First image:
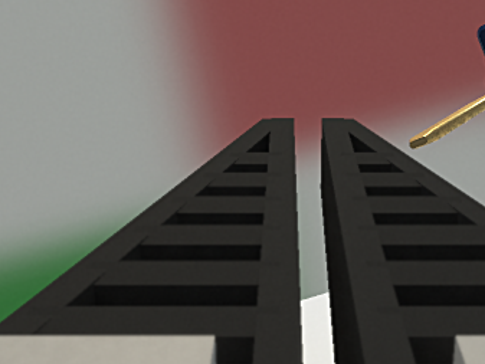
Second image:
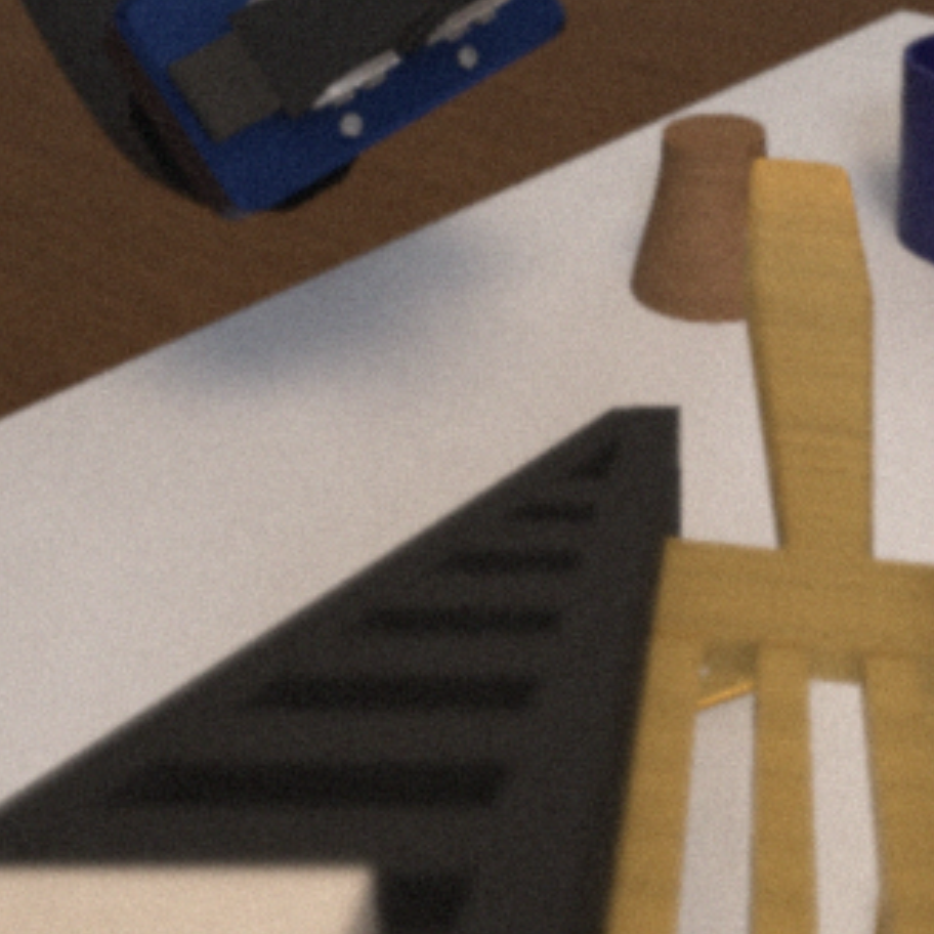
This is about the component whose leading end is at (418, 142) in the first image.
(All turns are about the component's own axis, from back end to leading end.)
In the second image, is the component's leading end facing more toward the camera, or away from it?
Away

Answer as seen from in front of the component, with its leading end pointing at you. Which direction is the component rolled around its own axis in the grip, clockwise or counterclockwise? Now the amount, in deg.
Counterclockwise, 6.4 degrees

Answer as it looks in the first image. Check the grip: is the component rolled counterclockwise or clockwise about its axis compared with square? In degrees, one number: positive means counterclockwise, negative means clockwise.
6.4

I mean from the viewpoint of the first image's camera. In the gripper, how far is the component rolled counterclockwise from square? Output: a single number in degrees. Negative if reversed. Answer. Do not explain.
6.4
